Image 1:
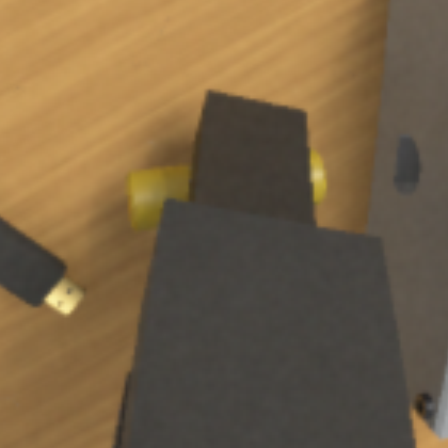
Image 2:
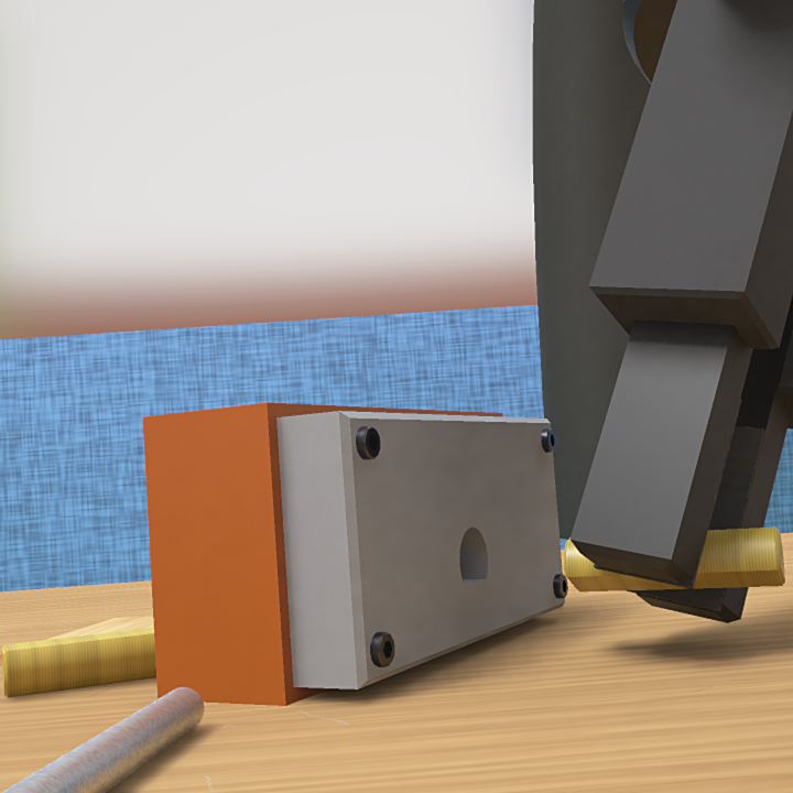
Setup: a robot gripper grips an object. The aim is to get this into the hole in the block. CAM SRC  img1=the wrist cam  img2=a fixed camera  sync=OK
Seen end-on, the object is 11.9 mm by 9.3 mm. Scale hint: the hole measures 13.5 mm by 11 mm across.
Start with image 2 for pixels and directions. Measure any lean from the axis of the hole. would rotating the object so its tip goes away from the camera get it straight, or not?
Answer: yes

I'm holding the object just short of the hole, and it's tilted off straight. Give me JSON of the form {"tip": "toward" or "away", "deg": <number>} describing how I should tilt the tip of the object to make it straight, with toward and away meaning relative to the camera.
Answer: {"tip": "away", "deg": 6}
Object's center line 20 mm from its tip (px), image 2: (675, 563)

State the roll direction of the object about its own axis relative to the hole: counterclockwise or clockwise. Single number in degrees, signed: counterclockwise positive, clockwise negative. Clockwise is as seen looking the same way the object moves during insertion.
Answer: -23

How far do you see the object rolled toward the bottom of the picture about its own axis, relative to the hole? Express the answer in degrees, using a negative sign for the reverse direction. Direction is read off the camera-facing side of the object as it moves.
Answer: -23

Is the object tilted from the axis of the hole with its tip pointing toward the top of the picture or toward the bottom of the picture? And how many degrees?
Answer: 1° down
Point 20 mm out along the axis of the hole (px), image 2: (569, 558)
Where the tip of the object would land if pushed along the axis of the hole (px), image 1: (399, 173)
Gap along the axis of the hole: 19 mm
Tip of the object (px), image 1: (316, 176)
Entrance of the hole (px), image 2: (474, 561)
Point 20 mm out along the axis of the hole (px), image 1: (317, 168)

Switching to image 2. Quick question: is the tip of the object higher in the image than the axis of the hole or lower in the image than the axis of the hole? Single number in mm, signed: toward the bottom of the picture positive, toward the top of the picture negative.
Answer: 2

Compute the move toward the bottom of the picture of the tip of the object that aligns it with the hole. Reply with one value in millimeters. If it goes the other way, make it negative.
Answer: -2
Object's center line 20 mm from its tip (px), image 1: (222, 189)
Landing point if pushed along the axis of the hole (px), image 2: (479, 570)
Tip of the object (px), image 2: (570, 567)
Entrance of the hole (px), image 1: (404, 165)

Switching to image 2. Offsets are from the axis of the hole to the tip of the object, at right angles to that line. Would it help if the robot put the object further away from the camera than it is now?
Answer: No

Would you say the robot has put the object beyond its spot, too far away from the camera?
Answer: Yes
